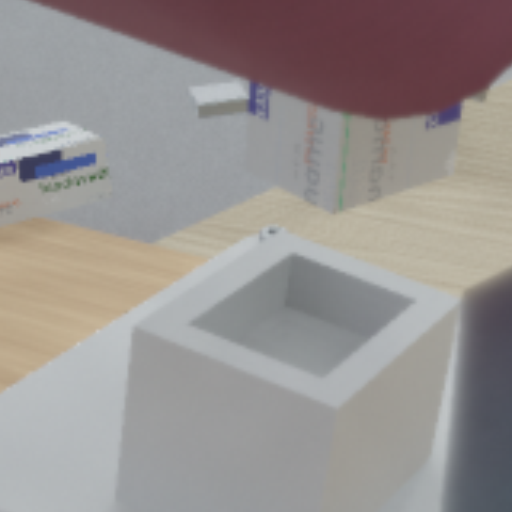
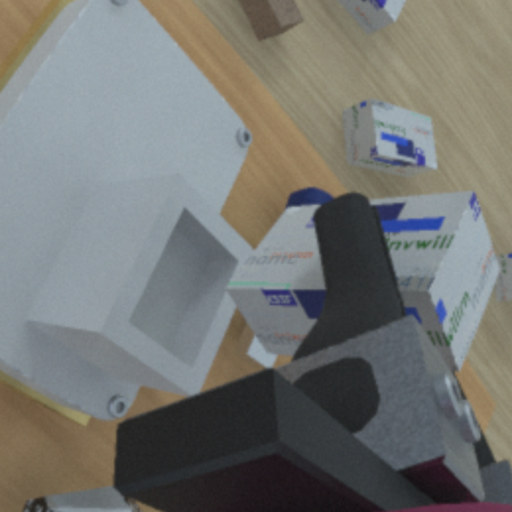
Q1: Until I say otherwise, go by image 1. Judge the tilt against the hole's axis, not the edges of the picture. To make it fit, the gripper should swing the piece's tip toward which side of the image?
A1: Left
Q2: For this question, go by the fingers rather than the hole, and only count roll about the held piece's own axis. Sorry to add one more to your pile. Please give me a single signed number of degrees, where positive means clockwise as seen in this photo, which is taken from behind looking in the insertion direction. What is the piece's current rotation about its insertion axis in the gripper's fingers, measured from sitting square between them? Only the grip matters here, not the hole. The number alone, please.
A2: 16.3
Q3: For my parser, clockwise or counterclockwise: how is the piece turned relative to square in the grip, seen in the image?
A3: clockwise
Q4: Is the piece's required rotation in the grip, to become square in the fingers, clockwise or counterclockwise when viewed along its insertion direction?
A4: Counterclockwise
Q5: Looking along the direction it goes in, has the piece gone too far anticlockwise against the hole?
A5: No
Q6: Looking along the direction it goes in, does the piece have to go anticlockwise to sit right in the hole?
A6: Yes
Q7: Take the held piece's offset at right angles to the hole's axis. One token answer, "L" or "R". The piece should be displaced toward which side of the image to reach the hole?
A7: L
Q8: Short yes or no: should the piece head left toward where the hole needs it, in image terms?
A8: Yes
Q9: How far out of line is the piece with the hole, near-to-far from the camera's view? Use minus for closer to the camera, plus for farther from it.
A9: +3 mm
